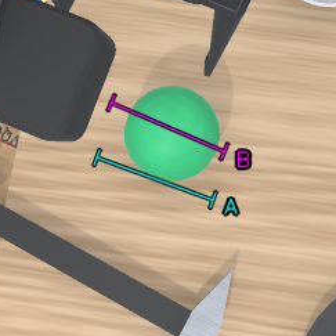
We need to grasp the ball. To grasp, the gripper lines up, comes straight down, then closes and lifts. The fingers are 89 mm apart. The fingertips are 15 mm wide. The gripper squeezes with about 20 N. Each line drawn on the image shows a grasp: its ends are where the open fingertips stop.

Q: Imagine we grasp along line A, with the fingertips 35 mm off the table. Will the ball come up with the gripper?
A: No
